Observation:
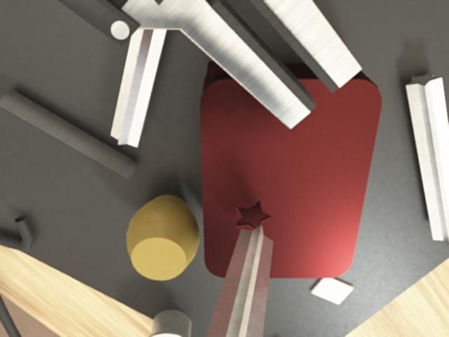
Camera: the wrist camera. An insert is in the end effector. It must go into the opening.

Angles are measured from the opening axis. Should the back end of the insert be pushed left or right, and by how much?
Right, 7.3°
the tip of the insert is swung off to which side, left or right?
right
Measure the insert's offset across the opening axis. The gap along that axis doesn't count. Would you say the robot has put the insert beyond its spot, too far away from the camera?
Yes
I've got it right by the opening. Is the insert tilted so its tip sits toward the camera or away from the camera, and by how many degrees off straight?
Tip away from the camera, 16.1°
